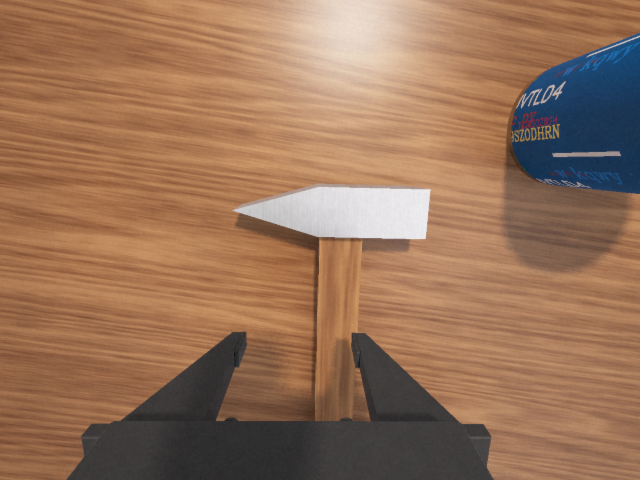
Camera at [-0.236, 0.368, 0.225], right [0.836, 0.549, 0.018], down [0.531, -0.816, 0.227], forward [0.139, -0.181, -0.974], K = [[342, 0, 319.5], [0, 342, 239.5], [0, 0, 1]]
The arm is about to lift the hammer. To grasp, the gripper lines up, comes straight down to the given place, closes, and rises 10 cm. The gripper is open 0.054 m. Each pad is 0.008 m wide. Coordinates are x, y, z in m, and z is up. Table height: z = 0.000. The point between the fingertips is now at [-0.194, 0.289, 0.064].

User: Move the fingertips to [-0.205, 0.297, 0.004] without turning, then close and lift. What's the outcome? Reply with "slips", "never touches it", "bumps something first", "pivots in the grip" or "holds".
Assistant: bumps something first

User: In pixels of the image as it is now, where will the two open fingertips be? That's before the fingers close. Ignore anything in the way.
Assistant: [254, 275] and [334, 276]

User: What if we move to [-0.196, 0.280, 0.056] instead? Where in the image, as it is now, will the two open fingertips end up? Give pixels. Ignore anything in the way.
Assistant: [237, 339] and [336, 340]

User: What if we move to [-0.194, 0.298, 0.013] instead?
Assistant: [268, 288] and [350, 289]

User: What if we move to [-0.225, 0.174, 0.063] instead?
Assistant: [95, 465] and [192, 465]

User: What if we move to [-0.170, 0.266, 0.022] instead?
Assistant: [271, 349] and [353, 350]

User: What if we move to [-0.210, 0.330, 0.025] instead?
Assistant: [270, 239] and [360, 240]

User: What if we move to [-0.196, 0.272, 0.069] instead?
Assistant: [223, 366] and [329, 367]
